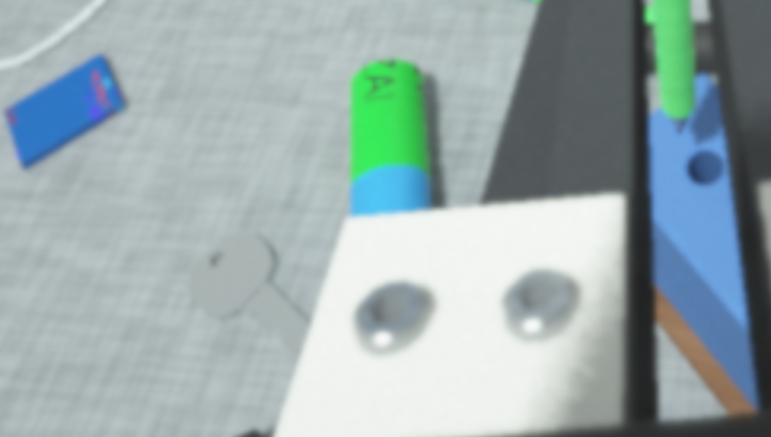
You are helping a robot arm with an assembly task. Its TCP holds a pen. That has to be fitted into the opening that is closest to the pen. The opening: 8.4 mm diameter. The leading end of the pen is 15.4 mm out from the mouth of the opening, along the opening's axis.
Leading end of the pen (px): (680, 132)
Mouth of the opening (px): (705, 165)
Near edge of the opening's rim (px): (708, 182)
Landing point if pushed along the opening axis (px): (687, 168)
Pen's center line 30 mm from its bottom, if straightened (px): (664, 51)

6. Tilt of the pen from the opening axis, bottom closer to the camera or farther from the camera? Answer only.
Closer

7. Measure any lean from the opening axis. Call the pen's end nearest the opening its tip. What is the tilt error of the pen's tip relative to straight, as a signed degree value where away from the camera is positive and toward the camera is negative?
-2°

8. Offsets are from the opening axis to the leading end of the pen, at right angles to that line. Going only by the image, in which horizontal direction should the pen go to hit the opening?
Rightward

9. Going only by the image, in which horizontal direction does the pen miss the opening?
Leftward

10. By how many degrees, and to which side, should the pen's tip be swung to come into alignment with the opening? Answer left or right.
4 degrees, right

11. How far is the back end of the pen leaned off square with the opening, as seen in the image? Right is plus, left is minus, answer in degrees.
4°
